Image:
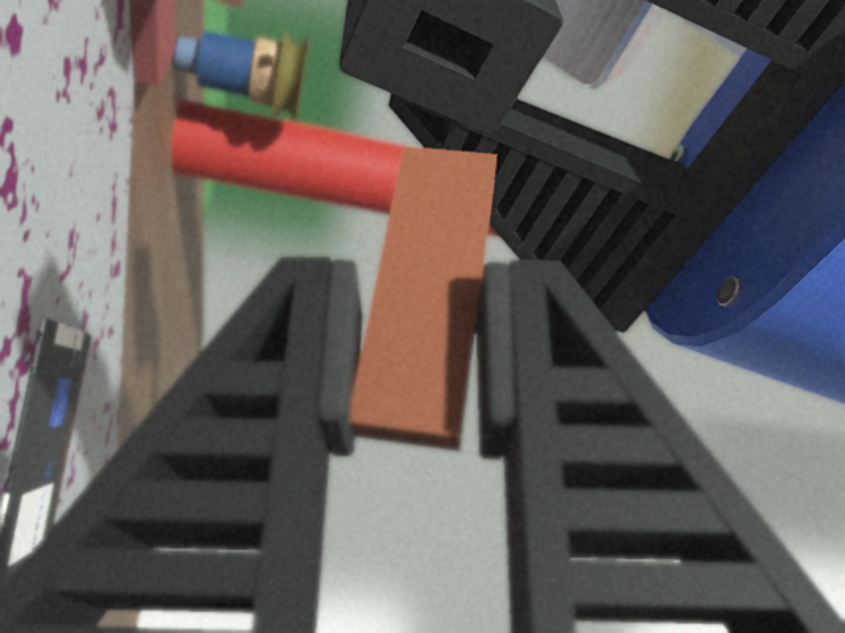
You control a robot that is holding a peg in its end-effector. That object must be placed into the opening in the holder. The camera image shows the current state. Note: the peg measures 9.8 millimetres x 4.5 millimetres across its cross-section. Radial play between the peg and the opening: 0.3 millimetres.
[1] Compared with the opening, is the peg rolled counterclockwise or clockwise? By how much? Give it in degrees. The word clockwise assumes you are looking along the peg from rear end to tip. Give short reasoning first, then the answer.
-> Across its tip, its midline runs from [404, 160] to [495, 168]
Matched to the opening, that would run from [408, 146] to [489, 180]
So it's rolled about 27° counterclockwise
Final answer: counterclockwise, 27°
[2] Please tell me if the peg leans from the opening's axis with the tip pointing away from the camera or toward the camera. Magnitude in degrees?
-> toward, 17°
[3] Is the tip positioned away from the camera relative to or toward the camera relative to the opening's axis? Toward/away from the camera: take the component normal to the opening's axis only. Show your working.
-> Tip at [449, 164], opening at [448, 45]
Gap along the axis ≈ 24.5 mm
Pushed straight in, it lands at [440, 60]
Its miss has a component of 13.2 px away from the camera
Scale that way ≈ 7.41 px/mm
Offset = 13.2 / 7.41 = 1.8 mm
Final answer: away
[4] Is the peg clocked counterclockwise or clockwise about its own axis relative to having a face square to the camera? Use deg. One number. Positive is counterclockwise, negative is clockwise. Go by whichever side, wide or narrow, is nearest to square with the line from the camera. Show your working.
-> Across its tip, its midline runs from [404, 160] to [495, 168]
Square to the camera, that would run from [404, 157] to [495, 171]
So it's rolled about 6° counterclockwise
Final answer: +6
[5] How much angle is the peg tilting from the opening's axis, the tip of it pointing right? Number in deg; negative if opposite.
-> +12
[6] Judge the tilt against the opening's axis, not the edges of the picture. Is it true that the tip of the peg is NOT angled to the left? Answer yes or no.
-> yes
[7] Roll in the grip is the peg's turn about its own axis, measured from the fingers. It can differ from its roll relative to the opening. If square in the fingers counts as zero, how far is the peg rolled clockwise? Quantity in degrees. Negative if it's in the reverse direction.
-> -3
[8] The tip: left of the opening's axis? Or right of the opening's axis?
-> left
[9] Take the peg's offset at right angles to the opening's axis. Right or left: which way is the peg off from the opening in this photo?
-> It's off to the left.
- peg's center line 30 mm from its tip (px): [405, 432]
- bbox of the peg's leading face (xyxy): [403, 146, 496, 181]
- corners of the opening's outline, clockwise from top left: [421, 11], [492, 45], [474, 78], [404, 46]
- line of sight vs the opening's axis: 25°
